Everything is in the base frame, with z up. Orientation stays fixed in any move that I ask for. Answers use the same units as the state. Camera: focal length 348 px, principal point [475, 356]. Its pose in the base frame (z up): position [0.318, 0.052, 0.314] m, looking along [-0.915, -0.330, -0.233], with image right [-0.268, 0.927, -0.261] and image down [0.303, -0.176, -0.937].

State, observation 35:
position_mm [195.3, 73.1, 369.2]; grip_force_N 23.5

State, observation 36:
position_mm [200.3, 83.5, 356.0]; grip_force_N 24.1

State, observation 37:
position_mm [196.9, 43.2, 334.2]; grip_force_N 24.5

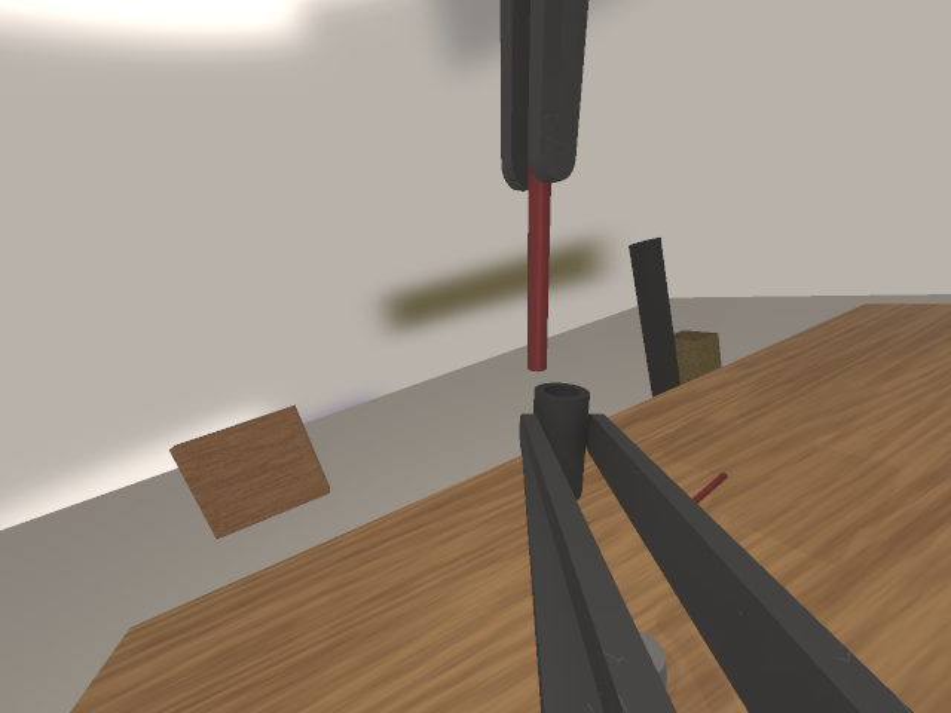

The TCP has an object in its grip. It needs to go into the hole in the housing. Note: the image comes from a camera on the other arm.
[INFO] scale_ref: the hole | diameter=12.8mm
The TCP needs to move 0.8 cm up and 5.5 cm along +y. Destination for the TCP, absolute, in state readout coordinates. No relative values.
[196.9, 98.2, 342.2]
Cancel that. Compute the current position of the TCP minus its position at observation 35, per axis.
[1.6, -29.9, -35.0]
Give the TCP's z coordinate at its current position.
334.2 mm
